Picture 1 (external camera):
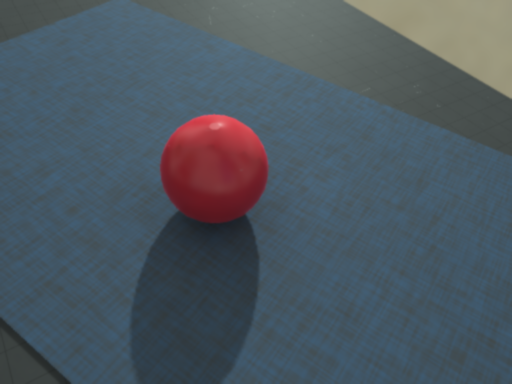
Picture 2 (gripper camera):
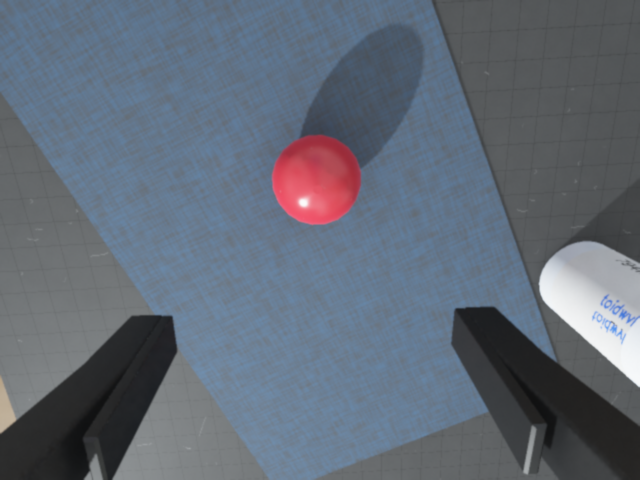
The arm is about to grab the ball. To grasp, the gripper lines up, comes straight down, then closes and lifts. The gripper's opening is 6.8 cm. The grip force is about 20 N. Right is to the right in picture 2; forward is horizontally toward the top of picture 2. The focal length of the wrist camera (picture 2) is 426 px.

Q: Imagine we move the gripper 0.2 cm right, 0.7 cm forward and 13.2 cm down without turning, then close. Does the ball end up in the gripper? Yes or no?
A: No
